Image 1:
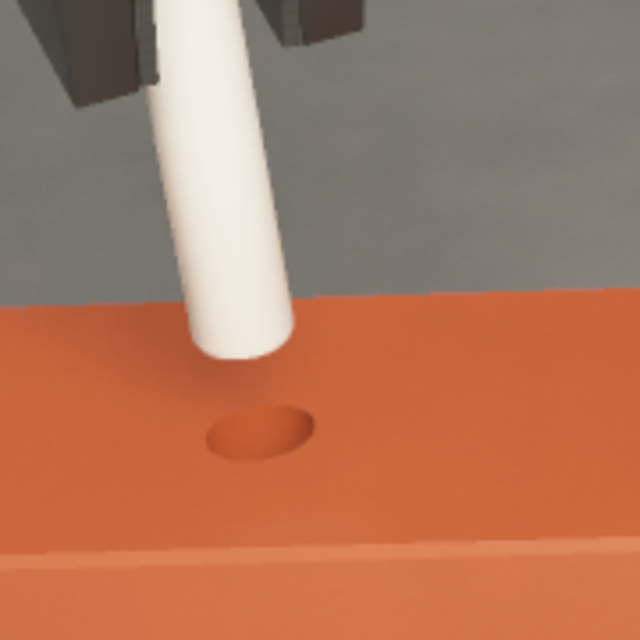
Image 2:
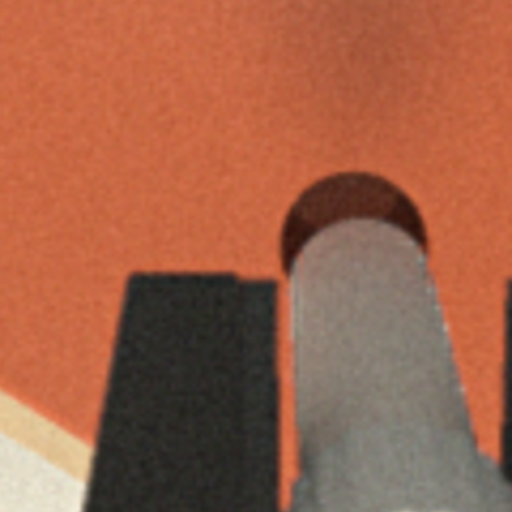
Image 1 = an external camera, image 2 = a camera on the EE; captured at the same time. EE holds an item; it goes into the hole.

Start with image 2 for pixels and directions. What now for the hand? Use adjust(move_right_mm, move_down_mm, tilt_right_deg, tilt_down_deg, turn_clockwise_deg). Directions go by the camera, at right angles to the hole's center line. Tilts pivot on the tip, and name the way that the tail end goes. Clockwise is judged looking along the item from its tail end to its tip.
adjust(-0.1, -0.3, 0, 0, 0)
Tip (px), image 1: (244, 336)
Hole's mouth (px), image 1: (260, 432)
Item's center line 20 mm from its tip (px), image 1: (211, 154)
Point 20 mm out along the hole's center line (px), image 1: (227, 254)
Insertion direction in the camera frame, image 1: [0.05, 0.86, 0.51]
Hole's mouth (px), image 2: (353, 246)
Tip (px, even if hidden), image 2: (361, 289)
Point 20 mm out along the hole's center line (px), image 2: (365, 320)
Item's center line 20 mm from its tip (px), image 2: (374, 374)
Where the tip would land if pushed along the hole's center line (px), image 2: (355, 250)
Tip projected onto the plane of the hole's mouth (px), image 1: (262, 433)
